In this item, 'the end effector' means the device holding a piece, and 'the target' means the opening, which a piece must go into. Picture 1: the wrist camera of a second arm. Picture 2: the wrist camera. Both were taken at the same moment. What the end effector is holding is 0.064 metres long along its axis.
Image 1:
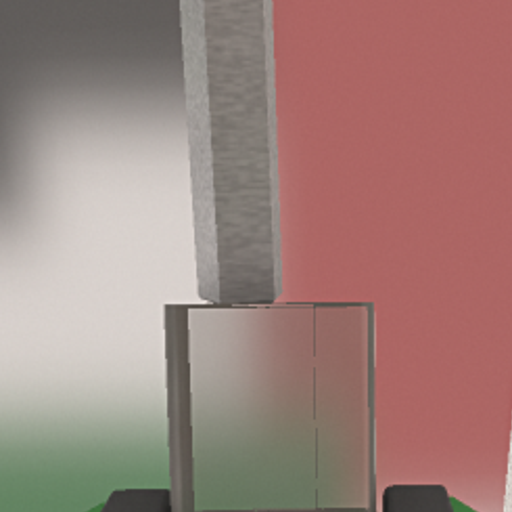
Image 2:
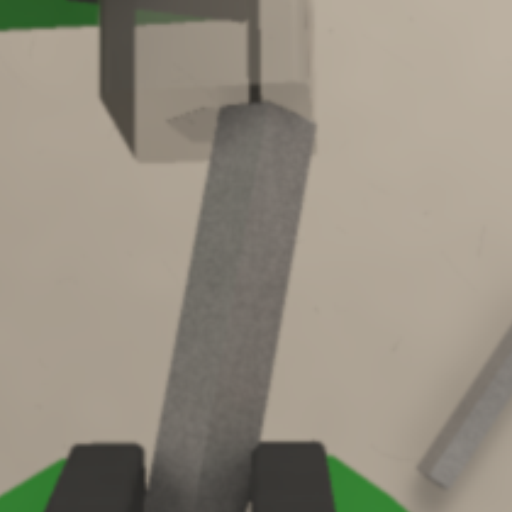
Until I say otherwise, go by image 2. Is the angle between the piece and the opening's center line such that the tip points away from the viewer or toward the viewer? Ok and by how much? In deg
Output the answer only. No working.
toward, 1°
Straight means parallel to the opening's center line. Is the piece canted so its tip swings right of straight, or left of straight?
Right
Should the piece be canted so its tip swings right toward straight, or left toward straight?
Left
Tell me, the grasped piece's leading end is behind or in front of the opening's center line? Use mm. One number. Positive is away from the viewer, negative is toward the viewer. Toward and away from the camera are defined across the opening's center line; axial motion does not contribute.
-5.6
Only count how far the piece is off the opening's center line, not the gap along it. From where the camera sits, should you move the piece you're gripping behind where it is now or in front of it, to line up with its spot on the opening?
Behind
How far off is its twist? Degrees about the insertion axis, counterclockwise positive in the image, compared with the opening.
-6
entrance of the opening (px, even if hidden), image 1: (274, 305)
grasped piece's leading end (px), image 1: (242, 298)
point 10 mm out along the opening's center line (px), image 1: (272, 231)
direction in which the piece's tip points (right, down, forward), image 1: [0.02, 0.95, 0.32]
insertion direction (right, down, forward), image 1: [0.01, 0.99, 0.13]
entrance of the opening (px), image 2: (215, 126)
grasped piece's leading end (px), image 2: (268, 119)
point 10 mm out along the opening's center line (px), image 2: (216, 199)
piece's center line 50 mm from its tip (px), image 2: (196, 505)
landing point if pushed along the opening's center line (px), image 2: (268, 109)
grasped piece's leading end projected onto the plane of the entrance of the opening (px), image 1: (242, 307)
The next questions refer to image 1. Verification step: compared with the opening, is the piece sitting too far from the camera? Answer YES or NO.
YES
